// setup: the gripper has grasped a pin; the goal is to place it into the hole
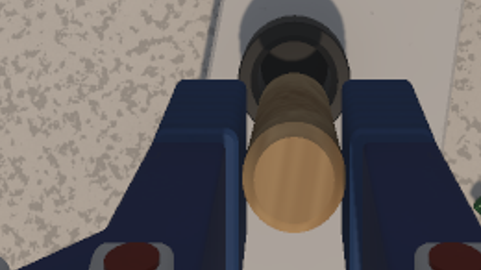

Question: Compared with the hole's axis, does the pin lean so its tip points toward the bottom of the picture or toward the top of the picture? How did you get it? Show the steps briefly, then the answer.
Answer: Tip at x=294, y=109
30 mm back along its center line: x=294, y=145
If it were straight, that would be at x=293, y=156
The difference has a component of 10.7 px toward the top of the picture
At about 6.9 px/mm, that's 10.7 / 6.9 = 1.6 mm
Its tail end leans asin(1.6 / 30) = 3° that way, so its tip points toward the bottom of the picture
Answer: Down

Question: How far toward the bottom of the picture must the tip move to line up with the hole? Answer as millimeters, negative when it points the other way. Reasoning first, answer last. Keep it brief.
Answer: Tip at x=294, y=109, hole at x=294, y=80
Gap along the axis ≈ 16.2 mm
Pushed straight in, it lands at x=294, y=90
Its miss has a component of 10.4 px toward the bottom of the picture
Scale that way ≈ 4.93 px/mm
Offset = 10.4 / 4.93 = 2.1 mm
Answer: -2.1
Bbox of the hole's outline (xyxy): [257, 42, 330, 118]
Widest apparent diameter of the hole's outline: 76 px
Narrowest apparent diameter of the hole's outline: 73 px
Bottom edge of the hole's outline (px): x=294, y=118
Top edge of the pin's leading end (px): x=294, y=80
